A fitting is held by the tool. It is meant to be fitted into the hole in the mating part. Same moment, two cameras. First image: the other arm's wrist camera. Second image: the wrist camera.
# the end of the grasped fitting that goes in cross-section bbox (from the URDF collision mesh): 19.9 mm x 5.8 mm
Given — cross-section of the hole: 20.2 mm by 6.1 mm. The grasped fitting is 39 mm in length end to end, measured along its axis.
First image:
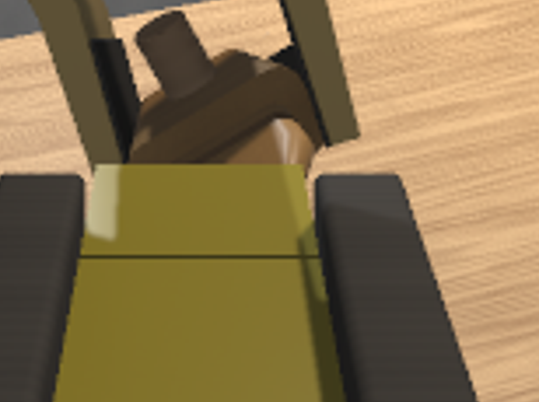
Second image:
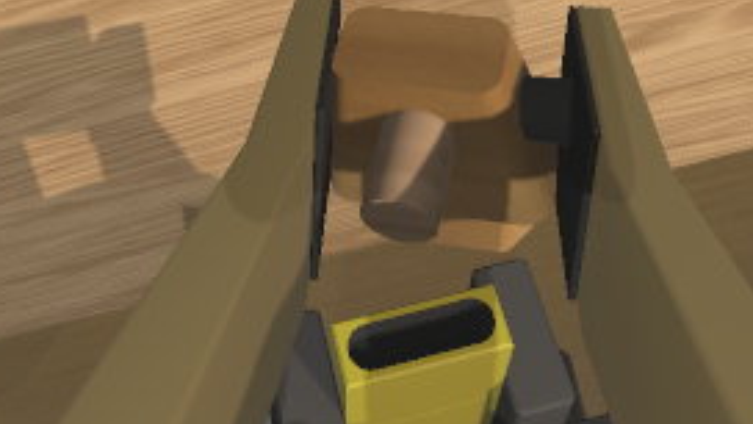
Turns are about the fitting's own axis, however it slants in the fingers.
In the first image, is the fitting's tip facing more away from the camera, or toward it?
Toward
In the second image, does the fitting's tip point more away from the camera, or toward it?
Away
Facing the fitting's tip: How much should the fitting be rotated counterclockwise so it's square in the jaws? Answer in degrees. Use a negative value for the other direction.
-10
